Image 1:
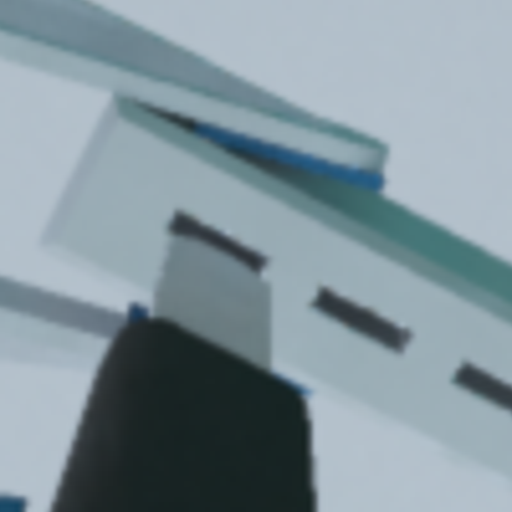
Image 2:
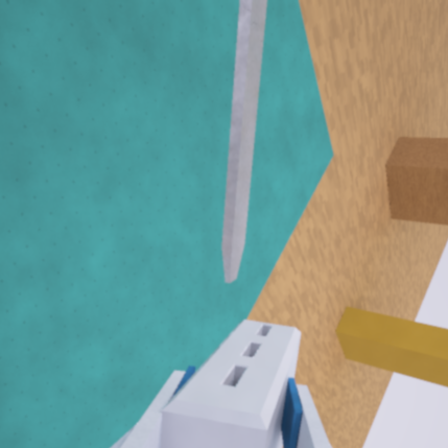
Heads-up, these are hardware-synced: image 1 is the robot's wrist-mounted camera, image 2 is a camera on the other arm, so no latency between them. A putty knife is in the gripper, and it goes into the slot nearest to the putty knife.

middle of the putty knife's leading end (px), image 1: [219, 255]
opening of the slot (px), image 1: [218, 244]
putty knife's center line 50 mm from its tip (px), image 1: [208, 346]
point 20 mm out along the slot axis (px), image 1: [215, 273]
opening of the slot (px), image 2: [234, 374]
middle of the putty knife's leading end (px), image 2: [231, 280]
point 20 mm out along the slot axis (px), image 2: [242, 296]
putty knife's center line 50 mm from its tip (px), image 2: [253, 15]
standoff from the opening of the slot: 23.6 mm
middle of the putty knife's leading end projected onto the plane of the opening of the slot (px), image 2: [223, 373]
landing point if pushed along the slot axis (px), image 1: [222, 223]
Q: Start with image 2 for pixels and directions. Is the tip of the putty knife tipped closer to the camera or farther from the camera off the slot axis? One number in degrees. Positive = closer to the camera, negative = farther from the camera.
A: 0
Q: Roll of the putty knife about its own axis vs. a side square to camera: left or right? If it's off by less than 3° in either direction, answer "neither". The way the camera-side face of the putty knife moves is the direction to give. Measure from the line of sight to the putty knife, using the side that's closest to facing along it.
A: left
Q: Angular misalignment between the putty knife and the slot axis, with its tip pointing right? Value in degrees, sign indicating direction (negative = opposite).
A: 0
